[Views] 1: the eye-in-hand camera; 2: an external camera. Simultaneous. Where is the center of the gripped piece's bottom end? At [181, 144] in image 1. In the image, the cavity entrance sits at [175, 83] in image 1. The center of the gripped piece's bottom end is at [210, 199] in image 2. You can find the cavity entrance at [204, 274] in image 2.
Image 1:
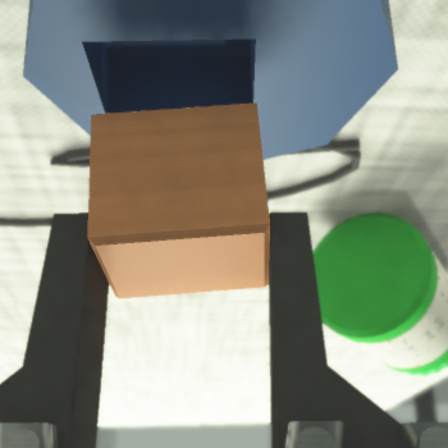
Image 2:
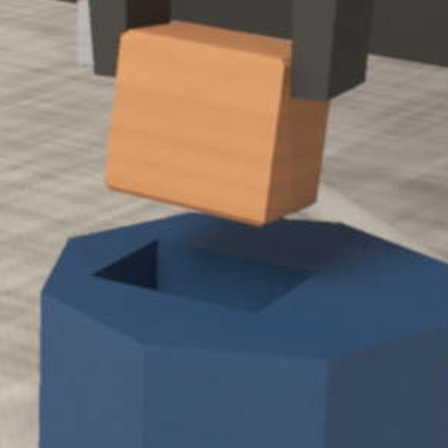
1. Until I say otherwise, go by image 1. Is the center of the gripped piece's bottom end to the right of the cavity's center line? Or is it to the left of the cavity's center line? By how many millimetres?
0.9 mm right
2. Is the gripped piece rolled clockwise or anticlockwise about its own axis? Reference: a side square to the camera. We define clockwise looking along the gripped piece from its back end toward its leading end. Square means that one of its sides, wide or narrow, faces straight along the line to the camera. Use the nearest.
anticlockwise
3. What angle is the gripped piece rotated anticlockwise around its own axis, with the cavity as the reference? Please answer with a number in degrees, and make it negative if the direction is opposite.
1.5
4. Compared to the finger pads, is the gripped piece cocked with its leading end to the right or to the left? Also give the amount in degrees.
4.6 degrees left
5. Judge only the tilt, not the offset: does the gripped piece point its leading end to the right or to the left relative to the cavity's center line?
left
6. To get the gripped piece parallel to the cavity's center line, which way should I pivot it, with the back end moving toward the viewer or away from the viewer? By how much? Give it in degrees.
6.5 degrees away
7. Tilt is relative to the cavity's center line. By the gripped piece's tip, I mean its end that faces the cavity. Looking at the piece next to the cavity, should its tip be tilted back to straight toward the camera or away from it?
Its tip should be tilted back toward the camera.
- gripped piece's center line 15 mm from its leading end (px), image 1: [184, 220]
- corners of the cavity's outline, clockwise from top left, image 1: [81, 41], [255, 38], [253, 117], [107, 120]
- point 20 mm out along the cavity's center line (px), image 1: [175, 185]
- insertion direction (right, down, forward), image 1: [-0.04, -0.95, 0.32]
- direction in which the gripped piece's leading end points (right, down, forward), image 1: [-0.09, -0.90, 0.42]
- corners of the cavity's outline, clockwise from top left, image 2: [89, 275], [158, 238], [318, 272], [255, 313]
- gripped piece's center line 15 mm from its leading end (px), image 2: [223, 98]
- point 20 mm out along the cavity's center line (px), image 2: [208, 143]
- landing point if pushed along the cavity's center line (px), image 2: [207, 276]
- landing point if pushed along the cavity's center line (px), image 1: [180, 85]
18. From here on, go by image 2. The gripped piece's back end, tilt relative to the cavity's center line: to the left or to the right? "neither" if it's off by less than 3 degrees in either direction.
right
